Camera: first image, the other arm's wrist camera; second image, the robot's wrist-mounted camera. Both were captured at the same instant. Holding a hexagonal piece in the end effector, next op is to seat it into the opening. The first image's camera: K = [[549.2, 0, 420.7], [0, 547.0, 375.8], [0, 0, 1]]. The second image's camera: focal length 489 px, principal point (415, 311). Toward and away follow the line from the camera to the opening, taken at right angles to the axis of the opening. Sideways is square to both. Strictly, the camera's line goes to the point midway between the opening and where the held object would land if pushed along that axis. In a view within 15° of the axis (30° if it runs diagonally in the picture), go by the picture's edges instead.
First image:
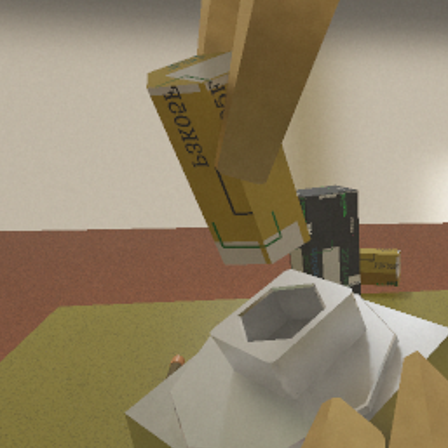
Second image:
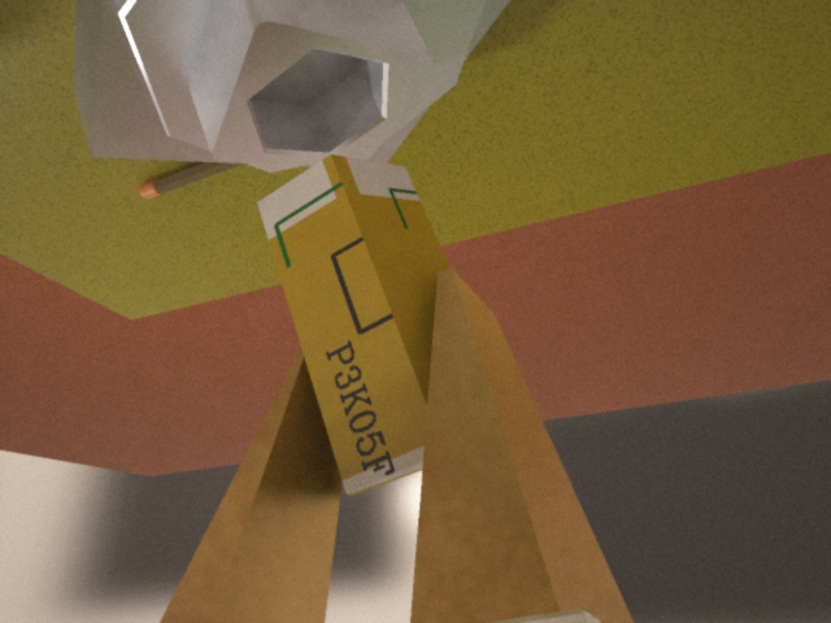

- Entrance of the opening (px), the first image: (280, 311)
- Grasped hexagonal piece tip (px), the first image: (264, 240)
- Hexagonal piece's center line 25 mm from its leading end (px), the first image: (240, 174)
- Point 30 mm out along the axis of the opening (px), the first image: (248, 247)
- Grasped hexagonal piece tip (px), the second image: (335, 209)
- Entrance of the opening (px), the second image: (323, 111)
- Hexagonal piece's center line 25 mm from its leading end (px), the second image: (372, 307)
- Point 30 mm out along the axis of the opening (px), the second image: (367, 214)
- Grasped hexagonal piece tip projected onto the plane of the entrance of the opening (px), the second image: (295, 108)
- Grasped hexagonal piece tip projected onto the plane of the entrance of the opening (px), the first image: (293, 300)
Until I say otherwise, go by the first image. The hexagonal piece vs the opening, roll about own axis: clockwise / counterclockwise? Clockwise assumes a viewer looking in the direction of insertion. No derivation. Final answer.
Clockwise
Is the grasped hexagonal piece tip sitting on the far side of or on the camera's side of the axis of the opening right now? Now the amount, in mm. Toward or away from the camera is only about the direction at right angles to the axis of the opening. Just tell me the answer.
Far side, 3.7 mm
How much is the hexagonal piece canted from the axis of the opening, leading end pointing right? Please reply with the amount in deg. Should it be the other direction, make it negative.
-5
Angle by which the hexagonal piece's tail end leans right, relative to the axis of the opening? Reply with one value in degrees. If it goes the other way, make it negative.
5
